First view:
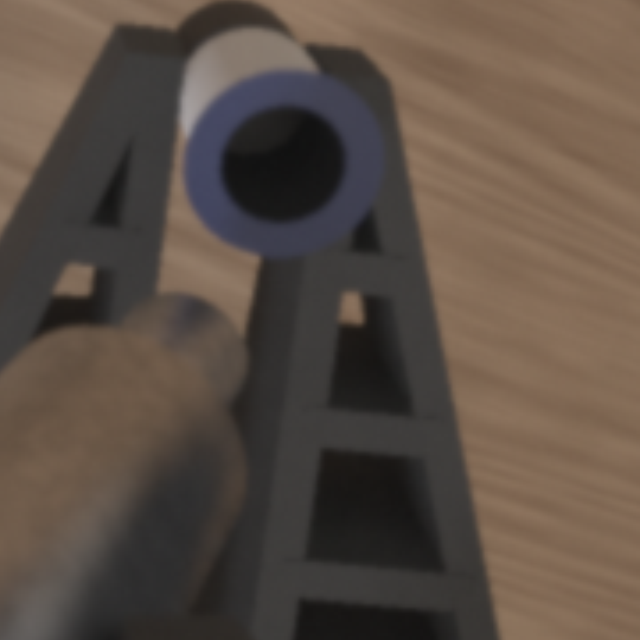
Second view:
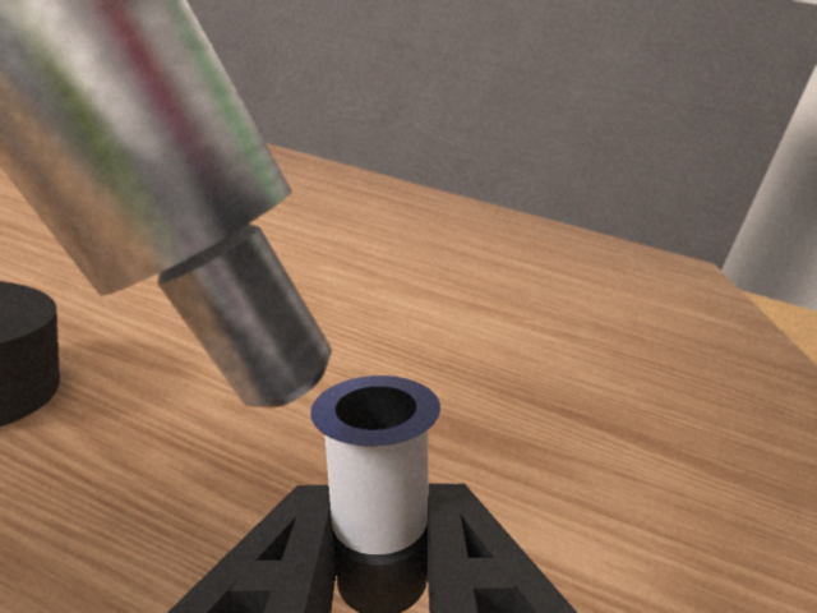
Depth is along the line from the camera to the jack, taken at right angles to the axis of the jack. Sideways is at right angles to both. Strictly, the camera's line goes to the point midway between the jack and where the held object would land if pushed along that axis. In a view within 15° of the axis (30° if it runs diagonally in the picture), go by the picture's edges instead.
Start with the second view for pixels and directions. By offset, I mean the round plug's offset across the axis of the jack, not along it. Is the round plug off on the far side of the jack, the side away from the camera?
No
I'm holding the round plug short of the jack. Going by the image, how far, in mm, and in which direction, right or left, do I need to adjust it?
7 mm, right
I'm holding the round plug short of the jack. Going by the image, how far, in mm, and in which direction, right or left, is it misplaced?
7 mm, left
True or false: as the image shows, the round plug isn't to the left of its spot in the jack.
False
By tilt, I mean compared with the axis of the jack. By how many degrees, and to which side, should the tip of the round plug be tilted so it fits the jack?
25° to the left
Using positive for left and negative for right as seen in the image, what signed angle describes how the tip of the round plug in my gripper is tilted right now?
-25°
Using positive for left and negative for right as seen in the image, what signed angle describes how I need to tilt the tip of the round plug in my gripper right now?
25°
